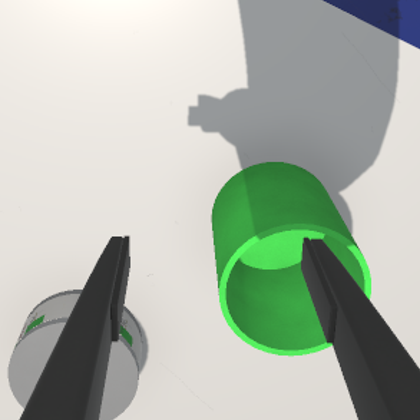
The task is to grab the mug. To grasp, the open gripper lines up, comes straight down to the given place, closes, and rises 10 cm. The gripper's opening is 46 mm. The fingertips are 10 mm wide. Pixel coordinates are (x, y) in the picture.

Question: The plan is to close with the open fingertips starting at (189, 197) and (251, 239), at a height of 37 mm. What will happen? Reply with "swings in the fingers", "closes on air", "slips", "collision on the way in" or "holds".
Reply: holds
